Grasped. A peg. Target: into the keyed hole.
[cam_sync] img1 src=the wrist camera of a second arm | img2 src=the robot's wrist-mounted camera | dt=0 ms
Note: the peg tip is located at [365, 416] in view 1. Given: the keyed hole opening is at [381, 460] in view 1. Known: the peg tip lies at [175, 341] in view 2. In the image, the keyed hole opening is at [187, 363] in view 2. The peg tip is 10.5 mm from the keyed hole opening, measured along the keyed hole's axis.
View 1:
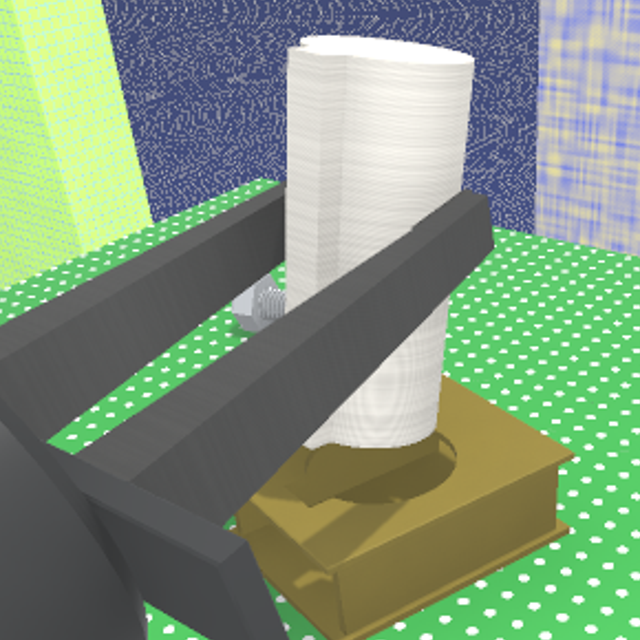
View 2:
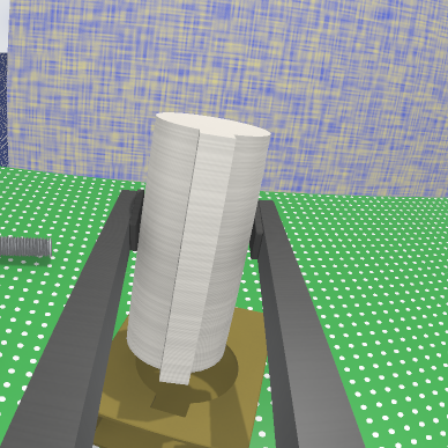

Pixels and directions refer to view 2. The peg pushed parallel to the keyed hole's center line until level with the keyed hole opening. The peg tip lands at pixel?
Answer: [173, 359]
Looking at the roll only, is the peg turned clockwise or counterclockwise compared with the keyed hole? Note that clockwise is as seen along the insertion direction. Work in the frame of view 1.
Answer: Counterclockwise
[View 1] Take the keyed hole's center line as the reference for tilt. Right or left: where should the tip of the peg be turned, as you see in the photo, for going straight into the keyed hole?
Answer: right
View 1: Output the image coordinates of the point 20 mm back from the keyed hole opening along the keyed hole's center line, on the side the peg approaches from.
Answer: [374, 390]
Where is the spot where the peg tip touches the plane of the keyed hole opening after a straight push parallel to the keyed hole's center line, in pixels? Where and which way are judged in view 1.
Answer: [369, 451]
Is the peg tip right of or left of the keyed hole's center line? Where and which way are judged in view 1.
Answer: Left
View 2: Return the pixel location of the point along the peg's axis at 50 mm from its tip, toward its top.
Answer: [197, 218]
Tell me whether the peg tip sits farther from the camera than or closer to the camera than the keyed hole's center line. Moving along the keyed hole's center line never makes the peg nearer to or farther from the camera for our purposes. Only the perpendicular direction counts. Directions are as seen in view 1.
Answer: Farther
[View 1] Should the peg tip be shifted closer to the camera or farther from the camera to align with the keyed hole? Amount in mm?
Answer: Closer, 4.7 mm
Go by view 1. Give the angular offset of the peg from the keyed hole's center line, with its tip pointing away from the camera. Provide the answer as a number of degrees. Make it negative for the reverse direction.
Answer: -5
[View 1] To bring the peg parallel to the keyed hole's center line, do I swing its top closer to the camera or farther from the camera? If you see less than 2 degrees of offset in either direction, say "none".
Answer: Closer
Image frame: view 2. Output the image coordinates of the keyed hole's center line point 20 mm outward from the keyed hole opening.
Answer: [193, 327]
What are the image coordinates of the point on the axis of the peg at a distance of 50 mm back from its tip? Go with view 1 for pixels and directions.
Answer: [378, 209]
